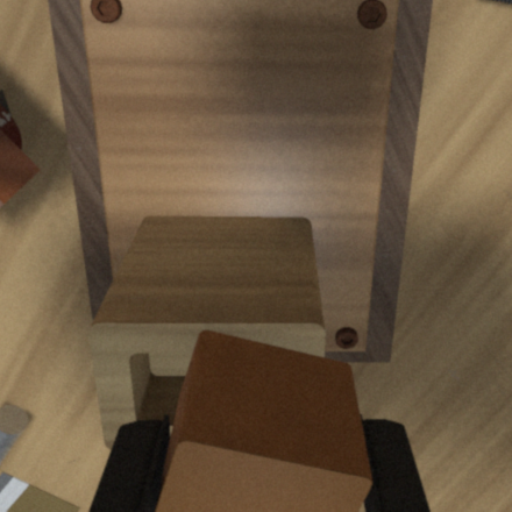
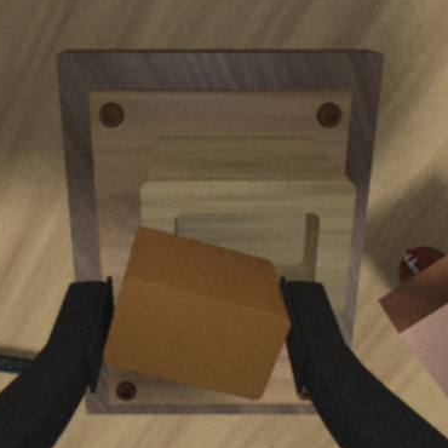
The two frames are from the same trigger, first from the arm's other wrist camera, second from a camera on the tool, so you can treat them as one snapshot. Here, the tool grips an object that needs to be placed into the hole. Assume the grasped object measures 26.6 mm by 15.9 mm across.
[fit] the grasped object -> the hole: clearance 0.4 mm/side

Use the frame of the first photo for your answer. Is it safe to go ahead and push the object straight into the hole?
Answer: Not yet. Turn the object 16.3° counterclockwise, as seen from its tail end. Move the object 9.4 mm left and 5.1 mm to the far side. Then push it straight in.
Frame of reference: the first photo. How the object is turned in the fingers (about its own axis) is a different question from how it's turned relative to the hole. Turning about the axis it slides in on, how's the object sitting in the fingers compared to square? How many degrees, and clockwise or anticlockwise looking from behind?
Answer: 16.3 degrees clockwise
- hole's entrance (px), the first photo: [210, 390]
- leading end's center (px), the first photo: [265, 382]
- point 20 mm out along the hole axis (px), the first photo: [195, 494]
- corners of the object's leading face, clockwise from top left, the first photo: [200, 327], [354, 364], [323, 431], [178, 399]
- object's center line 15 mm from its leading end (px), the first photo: [263, 457]
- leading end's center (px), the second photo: [195, 279]
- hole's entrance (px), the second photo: [246, 253]
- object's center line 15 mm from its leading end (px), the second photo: [195, 319]
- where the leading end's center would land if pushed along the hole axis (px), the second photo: [195, 274]
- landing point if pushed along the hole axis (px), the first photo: [265, 371]
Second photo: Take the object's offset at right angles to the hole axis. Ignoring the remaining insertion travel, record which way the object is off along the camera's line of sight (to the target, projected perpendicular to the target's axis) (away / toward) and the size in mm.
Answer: Away, 3.3 mm
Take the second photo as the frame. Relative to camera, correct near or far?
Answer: Near
